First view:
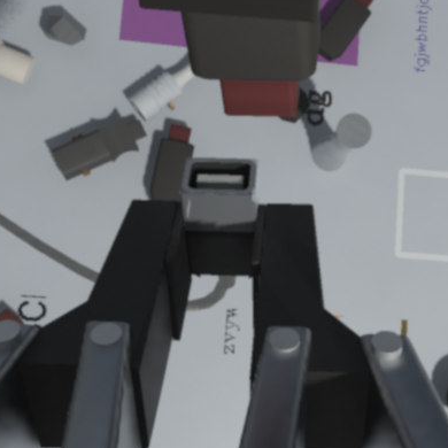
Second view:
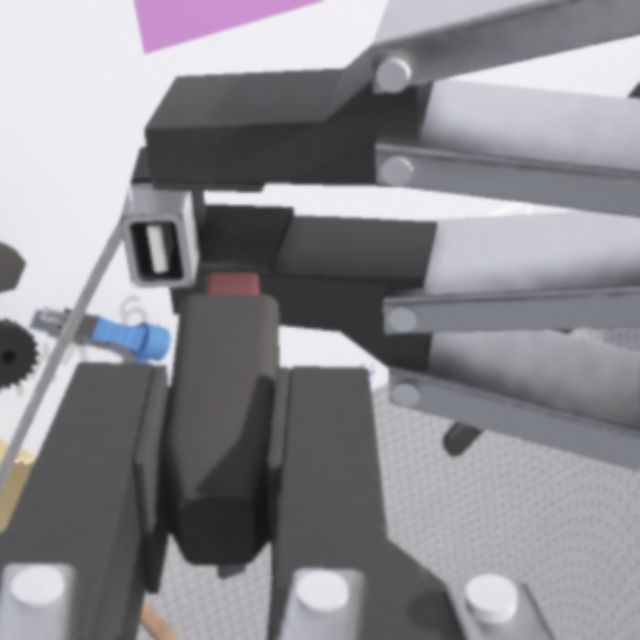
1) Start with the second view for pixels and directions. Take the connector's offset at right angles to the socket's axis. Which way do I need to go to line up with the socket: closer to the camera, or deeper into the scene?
Deeper into the scene.
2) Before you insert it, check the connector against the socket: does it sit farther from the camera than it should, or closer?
Closer
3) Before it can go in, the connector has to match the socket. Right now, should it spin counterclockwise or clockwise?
counterclockwise
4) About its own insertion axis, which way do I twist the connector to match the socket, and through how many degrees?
Counterclockwise, through 4 degrees.
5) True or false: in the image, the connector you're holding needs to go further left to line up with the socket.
True
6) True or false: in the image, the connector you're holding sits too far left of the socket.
False
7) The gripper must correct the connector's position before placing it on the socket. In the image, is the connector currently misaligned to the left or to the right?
To the right
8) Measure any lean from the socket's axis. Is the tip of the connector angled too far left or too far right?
Too far left
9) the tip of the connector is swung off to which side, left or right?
left
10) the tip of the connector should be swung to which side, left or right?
right
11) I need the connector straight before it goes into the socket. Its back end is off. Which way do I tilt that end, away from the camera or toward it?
Toward the camera.
